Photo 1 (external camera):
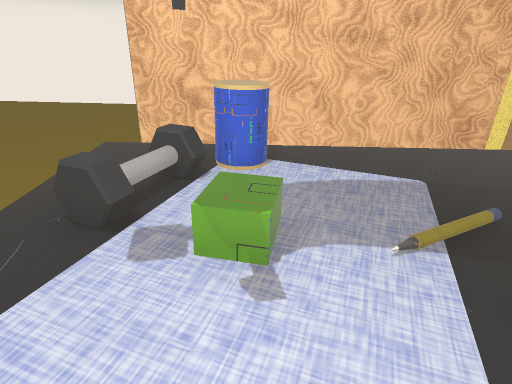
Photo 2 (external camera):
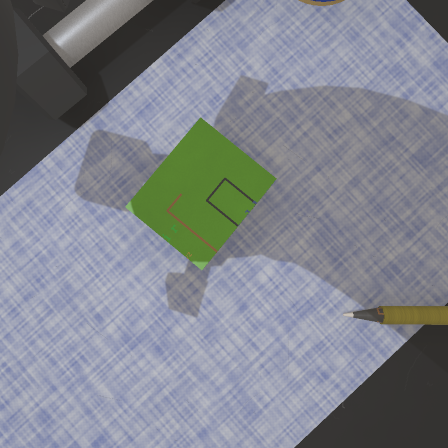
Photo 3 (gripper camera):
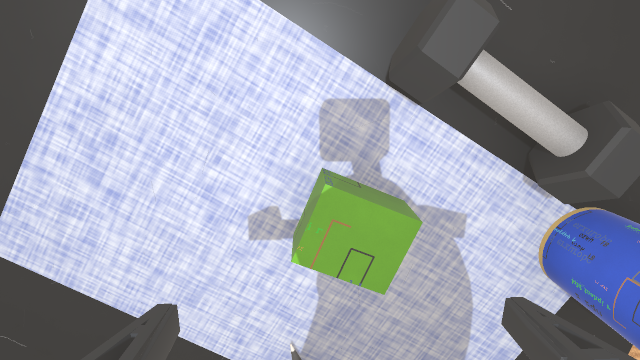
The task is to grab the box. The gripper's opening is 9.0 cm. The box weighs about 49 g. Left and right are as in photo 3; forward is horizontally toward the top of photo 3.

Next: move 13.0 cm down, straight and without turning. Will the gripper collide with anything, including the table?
No.
